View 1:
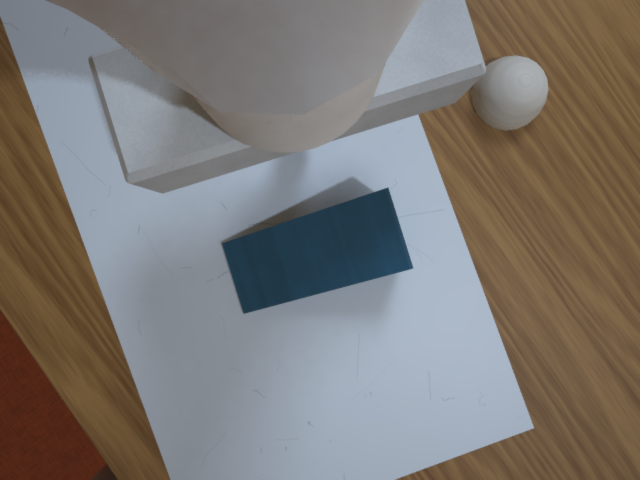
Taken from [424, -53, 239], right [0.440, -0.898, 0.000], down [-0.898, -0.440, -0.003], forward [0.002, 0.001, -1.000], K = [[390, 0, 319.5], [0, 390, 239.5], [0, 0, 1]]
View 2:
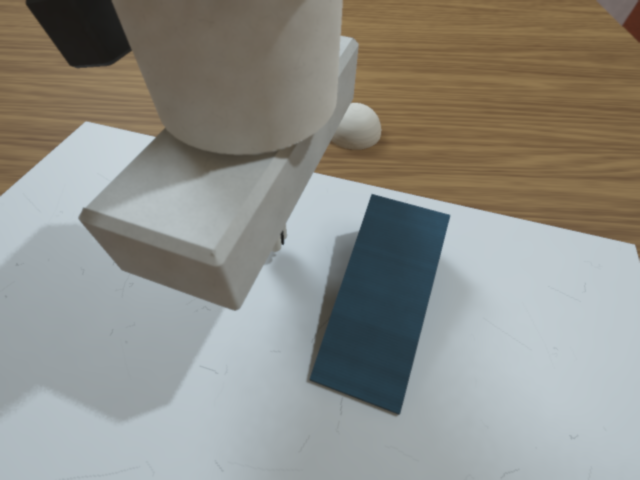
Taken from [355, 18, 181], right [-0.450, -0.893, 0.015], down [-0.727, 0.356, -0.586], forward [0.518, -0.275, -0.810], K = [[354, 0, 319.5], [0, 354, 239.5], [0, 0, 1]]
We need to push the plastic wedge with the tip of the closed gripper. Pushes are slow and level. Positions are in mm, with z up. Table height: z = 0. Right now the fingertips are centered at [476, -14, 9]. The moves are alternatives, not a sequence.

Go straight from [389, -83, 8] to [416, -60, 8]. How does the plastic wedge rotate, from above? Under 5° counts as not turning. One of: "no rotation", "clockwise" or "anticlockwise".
clockwise

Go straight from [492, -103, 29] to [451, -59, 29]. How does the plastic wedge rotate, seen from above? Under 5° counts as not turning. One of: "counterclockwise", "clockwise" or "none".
counterclockwise

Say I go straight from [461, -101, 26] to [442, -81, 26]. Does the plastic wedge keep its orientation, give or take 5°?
Yes.

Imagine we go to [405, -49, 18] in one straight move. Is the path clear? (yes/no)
no

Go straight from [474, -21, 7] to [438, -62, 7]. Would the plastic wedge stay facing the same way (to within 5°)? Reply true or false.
false

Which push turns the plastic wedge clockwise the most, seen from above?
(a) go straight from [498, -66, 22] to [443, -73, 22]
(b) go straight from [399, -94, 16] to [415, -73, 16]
(a)

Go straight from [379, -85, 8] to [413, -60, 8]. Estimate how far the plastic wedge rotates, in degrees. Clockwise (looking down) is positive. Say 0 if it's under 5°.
12

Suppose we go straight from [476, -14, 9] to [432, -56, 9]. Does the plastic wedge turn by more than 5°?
No.

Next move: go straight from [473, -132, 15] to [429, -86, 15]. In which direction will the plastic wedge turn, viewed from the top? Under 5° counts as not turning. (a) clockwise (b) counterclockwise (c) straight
a

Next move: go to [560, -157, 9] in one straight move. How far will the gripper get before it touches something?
About 106 mm
